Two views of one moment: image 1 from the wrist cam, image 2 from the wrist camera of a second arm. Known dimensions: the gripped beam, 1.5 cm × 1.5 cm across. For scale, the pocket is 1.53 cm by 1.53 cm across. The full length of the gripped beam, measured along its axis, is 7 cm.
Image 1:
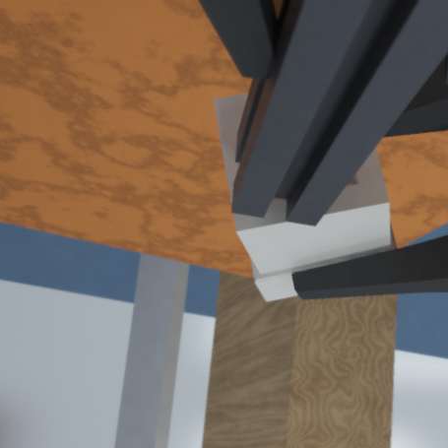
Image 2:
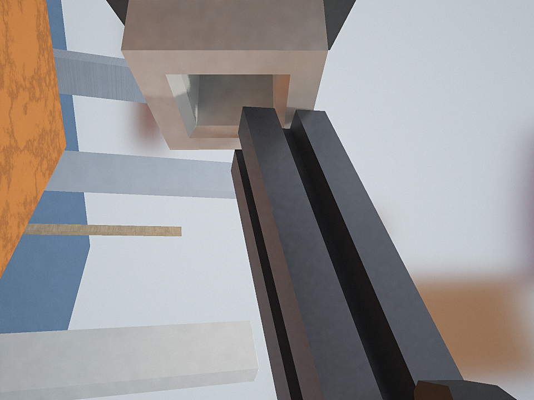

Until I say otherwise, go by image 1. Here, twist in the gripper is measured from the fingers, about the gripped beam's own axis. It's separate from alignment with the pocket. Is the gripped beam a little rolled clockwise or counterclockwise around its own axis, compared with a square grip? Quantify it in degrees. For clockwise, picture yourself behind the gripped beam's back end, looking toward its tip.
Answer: clockwise, 1 degree
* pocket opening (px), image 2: (232, 110)

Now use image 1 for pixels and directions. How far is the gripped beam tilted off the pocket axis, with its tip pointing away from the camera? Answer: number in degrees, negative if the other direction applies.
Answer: 13

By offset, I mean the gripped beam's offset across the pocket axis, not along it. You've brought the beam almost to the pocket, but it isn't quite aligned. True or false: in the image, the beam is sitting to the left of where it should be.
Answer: True

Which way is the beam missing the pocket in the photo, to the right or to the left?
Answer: It's missing it to the left.
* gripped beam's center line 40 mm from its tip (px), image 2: (351, 366)
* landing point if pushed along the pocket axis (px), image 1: (280, 190)
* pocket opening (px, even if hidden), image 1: (299, 149)
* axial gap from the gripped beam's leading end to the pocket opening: 3.6 mm

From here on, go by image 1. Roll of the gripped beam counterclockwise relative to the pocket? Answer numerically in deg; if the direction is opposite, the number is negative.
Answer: -13
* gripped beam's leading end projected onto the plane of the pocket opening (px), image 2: (275, 125)
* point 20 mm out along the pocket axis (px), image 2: (230, 218)

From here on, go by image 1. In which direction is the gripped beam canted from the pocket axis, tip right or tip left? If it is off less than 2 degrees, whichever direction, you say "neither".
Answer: left

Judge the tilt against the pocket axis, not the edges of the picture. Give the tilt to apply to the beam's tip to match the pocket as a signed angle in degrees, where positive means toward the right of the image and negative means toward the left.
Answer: +18°
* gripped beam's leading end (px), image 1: (277, 180)
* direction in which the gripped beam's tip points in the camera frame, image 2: [-0.21, -0.75, 0.62]

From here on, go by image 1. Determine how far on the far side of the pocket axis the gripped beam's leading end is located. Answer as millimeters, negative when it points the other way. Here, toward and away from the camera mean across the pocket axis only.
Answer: -7.2
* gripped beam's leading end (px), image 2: (275, 142)
